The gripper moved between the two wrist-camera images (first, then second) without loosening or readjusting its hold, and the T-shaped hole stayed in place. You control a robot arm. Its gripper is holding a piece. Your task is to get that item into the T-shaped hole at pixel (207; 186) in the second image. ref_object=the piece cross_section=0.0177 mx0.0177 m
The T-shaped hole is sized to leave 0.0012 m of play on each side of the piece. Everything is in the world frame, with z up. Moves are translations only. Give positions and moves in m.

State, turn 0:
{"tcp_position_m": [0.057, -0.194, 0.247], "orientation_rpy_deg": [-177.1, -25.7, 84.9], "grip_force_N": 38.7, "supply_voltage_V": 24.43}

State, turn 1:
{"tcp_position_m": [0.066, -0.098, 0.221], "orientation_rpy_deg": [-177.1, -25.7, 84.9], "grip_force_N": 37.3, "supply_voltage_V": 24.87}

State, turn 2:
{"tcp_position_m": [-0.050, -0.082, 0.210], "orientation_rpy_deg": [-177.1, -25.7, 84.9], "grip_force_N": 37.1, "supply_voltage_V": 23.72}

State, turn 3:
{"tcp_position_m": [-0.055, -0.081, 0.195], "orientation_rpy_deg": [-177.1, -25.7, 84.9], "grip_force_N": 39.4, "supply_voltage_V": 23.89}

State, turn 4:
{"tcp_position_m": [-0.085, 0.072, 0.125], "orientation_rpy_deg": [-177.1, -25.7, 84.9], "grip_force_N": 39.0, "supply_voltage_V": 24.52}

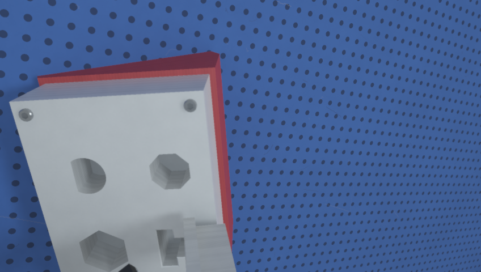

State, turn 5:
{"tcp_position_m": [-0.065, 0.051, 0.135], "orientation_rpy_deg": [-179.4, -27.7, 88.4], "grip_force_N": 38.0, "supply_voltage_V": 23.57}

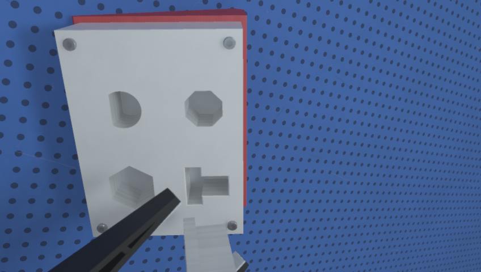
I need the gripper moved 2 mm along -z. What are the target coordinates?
[-0.065, 0.051, 0.133]
